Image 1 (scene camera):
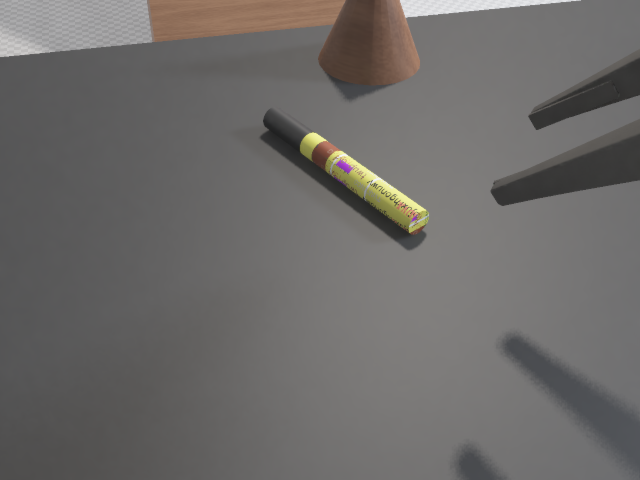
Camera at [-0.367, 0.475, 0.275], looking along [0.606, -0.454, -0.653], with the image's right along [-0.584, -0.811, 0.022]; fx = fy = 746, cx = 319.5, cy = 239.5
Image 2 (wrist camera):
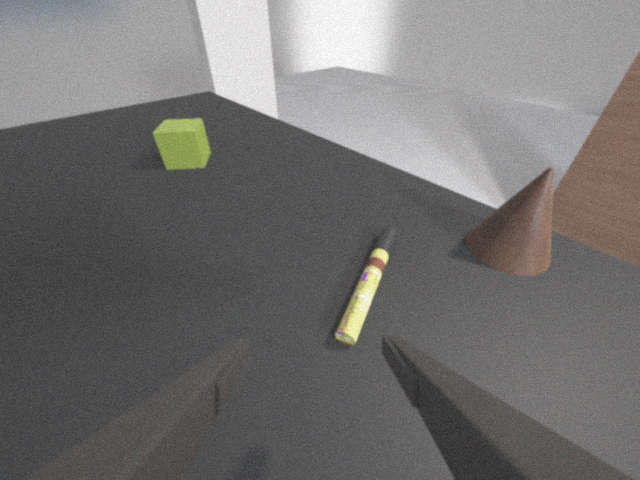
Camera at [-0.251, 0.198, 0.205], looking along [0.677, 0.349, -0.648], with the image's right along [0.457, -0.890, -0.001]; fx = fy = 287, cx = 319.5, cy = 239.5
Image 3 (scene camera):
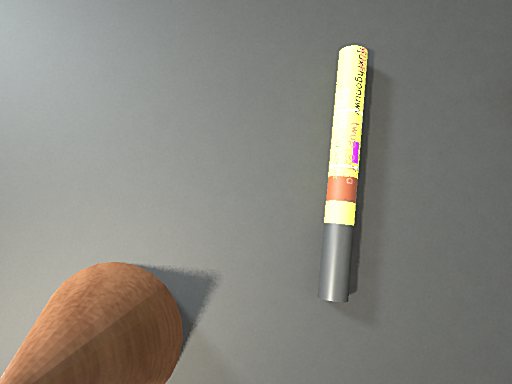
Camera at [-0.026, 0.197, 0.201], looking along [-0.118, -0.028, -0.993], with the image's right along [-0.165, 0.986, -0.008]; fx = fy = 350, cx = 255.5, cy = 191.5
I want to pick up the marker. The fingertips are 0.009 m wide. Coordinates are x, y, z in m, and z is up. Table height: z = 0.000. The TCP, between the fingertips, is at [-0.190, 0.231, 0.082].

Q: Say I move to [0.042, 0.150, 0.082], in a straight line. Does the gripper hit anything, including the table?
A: Yes.
